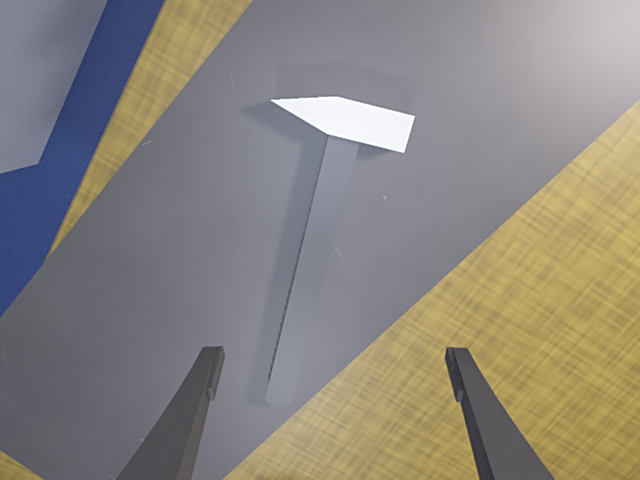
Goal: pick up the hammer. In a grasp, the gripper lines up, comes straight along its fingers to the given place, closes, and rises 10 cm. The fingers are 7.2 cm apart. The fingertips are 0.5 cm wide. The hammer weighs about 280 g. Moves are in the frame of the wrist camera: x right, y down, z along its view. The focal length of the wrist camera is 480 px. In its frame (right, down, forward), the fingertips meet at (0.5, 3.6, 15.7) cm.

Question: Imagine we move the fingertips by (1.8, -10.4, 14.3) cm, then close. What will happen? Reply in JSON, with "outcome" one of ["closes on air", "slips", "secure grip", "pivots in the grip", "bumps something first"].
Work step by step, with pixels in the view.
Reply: Open fingertips: (298, 131) and (414, 130)
Their height above the table: 0.8 cm
Way in: clear.
The fingers overlap it by 1.4 cm from their tips.
Width at the pads: 5.4 cm
Once gripped, the pads press on it about 15° from head-on.
Weight: about 280 g
Center of mass: (346, 143)
The pads can hold that.
Answer: {"outcome": "secure grip"}

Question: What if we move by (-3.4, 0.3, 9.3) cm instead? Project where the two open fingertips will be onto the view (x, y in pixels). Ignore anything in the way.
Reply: (195, 314) and (333, 315)

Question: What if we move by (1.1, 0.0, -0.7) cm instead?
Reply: (253, 356) and (485, 357)

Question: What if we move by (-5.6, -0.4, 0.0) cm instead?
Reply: (55, 340) and (273, 340)

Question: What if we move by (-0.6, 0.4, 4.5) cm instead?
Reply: (231, 336) and (403, 336)
